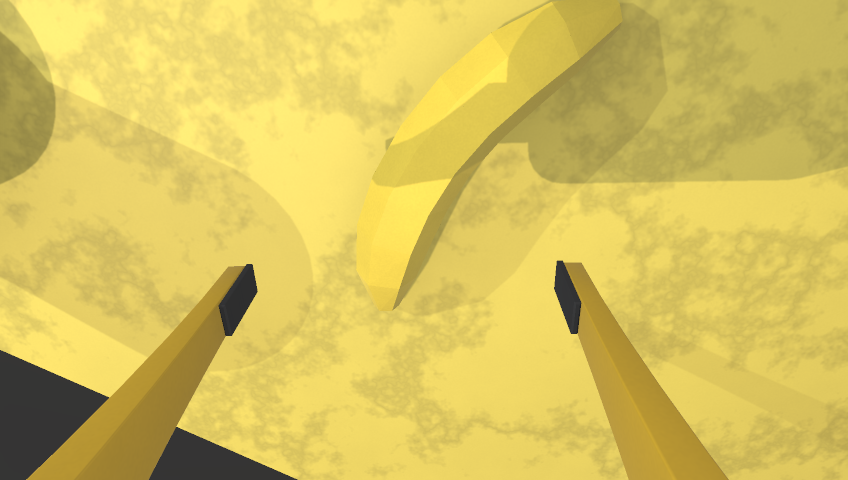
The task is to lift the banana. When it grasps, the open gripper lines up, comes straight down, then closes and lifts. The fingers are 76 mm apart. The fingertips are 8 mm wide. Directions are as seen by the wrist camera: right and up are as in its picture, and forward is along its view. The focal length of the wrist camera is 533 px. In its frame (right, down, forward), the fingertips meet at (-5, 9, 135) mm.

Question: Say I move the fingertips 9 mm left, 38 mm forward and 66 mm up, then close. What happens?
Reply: A finger hits the banana on the way in.
